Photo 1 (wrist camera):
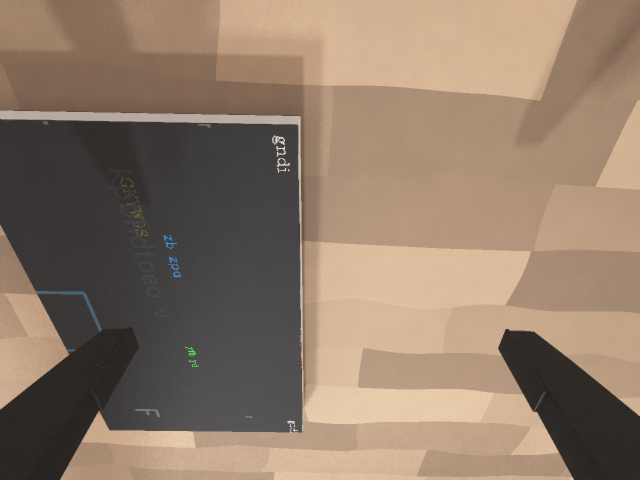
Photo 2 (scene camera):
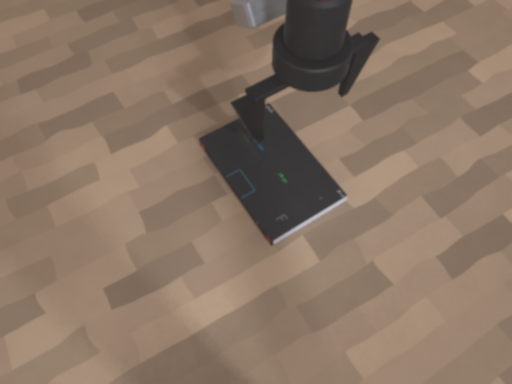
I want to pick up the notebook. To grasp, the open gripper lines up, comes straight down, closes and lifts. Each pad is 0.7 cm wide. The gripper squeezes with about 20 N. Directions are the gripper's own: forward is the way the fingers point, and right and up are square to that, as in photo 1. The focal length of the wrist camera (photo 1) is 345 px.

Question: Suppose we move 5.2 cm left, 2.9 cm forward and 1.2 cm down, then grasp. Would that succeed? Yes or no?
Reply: Yes

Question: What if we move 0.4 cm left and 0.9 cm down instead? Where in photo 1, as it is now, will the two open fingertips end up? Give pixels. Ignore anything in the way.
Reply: (131, 360) and (478, 362)

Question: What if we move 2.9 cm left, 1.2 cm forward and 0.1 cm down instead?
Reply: (57, 308) and (386, 310)
